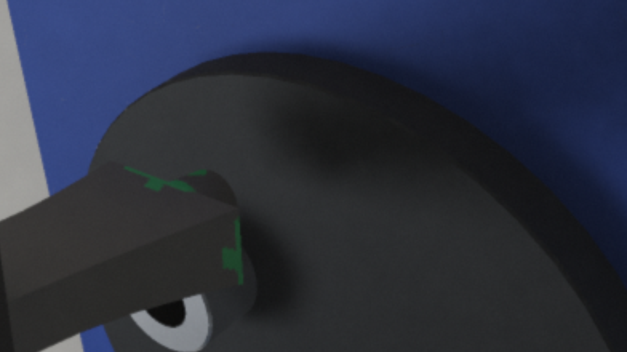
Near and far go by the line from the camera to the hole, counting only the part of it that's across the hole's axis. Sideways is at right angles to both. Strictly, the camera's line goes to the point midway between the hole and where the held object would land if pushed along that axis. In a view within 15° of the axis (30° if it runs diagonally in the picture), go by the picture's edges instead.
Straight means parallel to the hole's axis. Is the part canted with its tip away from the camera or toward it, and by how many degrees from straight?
Tip toward the camera, 1.6°
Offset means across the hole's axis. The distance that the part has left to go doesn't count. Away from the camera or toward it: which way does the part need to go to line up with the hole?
away
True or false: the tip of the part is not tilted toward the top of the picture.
True
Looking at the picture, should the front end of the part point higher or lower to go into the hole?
higher
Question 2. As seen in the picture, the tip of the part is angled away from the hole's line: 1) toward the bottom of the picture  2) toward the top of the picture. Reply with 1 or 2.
1
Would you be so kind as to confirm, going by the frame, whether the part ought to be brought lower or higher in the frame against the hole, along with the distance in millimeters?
Lower, 6.4 mm
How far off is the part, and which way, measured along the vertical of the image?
6.4 mm toward the top
